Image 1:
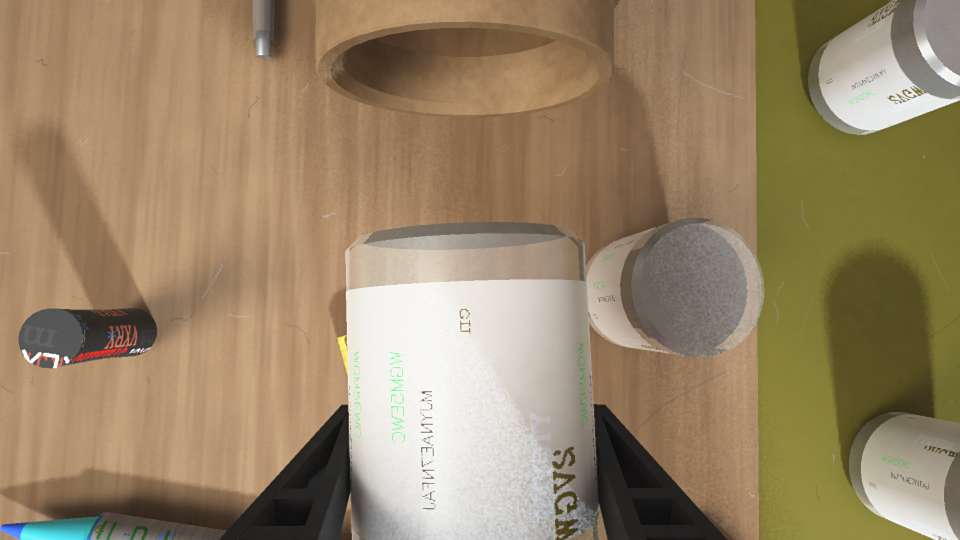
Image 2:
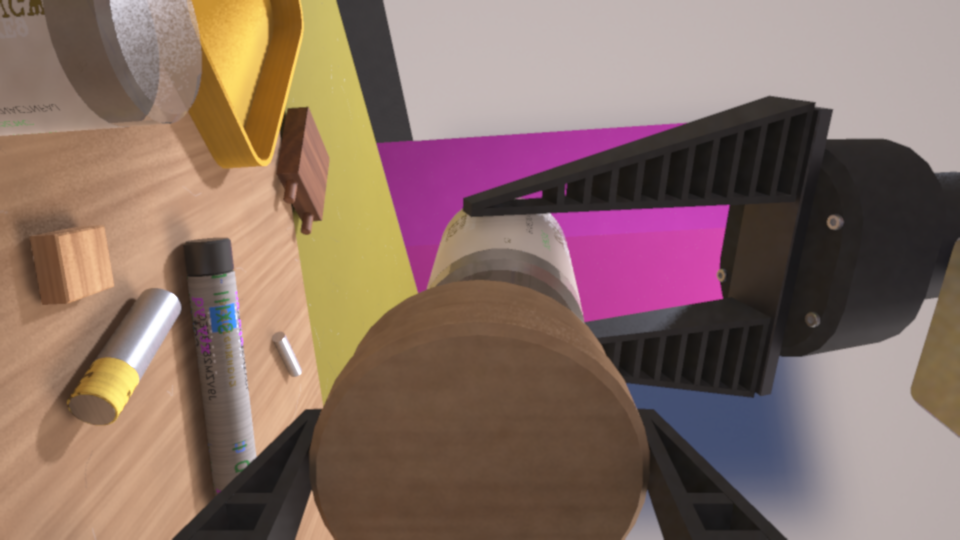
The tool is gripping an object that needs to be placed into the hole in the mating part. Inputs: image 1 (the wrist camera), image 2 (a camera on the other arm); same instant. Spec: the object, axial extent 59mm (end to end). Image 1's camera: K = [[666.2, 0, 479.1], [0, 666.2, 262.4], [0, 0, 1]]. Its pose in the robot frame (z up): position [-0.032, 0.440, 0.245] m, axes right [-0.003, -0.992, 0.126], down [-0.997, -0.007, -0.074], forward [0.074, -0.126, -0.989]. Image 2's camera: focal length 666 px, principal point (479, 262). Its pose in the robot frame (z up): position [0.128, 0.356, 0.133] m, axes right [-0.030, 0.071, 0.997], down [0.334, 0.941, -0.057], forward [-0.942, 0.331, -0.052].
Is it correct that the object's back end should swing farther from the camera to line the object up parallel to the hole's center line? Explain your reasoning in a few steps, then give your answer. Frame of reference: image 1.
Leading end at (465, 238)
50 mm back along its center line: (476, 529)
If it were straight, that would be at (464, 525)
The difference has a component of 4.4 px closer to the camera
At about 2.06 px/mm, that's 4.4 / 2.06 = 2.1 mm
Its back end leans asin(2.1 / 50) = 2° that way, so its leading end points farther from the camera
So: Yes
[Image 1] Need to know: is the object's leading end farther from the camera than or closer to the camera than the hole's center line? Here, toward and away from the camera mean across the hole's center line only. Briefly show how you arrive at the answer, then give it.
Image 1: leading end at (465, 238), hole at (465, 80)
Image 2: leading end at (500, 341), hole at (479, 406)
Let g be the gap along the axis, d the offset away from image 1's camera, and s the offset to the right in image 1
s ≈ -0.1 mm
In image 1 it looks 26.9 mm out along the axis: 0.95 g + 0.31 d = 26.9
In image 2 it looks 5.2 mm across the axis (right is positive): -1.0 d + 0.03 s = 5.2
Solving: g = 30.0 mm, d = -5.2 mm
So: Closer
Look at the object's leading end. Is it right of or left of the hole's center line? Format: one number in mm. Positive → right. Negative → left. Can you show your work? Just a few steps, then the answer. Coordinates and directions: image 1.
Leading end at (465, 238), hole at (465, 80)
Gap along the axis ≈ 29.9 mm
Pushed straight in, it lands at (465, 70)
Its miss has a component of 0.4 px left
Scale that way ≈ 5.48 px/mm
Offset = 0.4 / 5.48 = 0.1 mm
So: -0.1
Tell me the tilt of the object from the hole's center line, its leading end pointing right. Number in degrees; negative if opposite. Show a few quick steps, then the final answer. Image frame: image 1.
Leading end at (465, 238)
50 mm back along its center line: (476, 529)
If it were straight, that would be at (464, 525)
The difference has a component of 11.5 px right
At about 5.83 px/mm, that's 11.5 / 5.83 = 2.0 mm
Its back end leans asin(2.0 / 50) = 2° that way, so its leading end points left
So: -2
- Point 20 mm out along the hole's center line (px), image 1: (465, 186)
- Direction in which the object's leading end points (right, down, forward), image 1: [-0.04, -1.00, 0.09]
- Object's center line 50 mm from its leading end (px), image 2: (503, 264)
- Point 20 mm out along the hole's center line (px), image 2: (479, 359)
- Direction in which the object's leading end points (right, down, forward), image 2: [-0.04, 0.37, -0.93]
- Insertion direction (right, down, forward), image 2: [0.00, 0.33, -0.94]
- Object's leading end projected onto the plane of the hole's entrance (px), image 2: (505, 407)
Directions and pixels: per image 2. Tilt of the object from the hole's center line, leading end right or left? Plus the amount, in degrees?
Left, 3°
